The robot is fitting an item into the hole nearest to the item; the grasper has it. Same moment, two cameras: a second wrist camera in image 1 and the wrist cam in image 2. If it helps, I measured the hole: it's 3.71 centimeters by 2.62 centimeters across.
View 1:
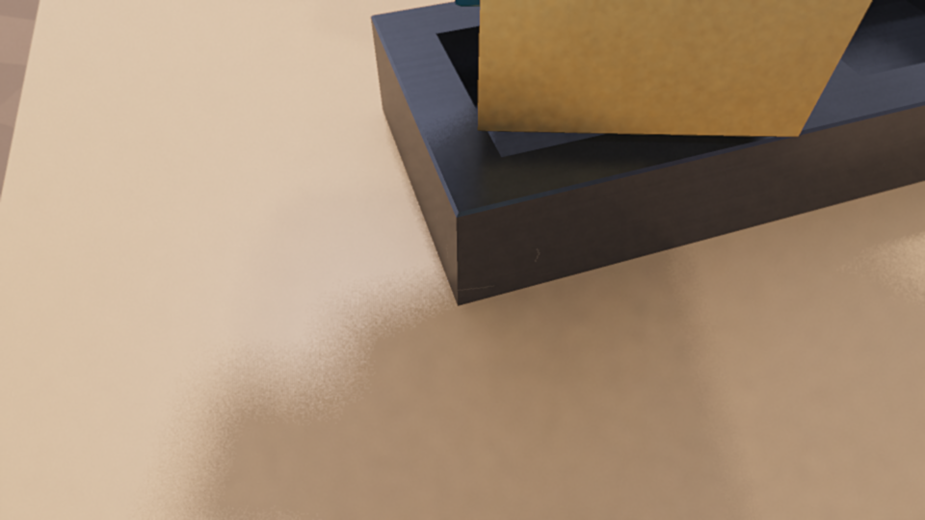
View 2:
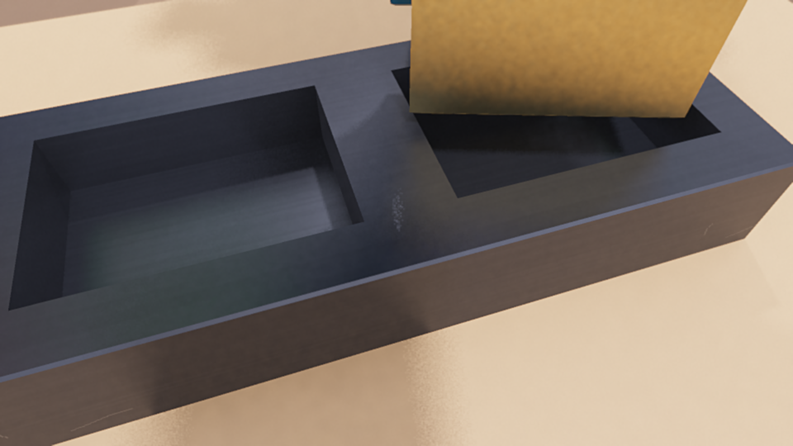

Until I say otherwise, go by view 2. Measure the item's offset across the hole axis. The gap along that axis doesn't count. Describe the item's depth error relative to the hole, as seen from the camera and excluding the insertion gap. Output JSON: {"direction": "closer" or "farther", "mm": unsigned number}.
{"direction": "farther", "mm": 4.8}

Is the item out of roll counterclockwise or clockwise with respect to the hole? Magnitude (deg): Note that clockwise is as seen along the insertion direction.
Clockwise, 20 deg

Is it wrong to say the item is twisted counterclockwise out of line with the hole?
Yes

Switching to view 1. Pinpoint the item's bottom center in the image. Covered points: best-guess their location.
(621, 73)

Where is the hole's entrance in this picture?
(601, 62)

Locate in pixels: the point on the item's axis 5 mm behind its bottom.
(630, 36)

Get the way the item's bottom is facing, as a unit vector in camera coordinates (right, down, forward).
[0.00, 0.62, 0.78]

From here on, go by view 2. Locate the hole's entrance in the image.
(546, 99)

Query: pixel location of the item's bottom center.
(533, 63)

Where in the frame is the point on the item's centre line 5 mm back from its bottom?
(540, 31)

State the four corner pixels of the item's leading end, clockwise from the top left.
(415, 18), (632, 21), (676, 117), (414, 113)

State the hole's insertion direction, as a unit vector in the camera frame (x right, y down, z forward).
[0.00, 0.62, 0.78]

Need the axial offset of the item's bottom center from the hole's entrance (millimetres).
2.1 mm

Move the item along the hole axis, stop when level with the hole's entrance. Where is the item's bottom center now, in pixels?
(530, 75)

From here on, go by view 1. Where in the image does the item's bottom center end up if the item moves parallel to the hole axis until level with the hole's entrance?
(618, 87)
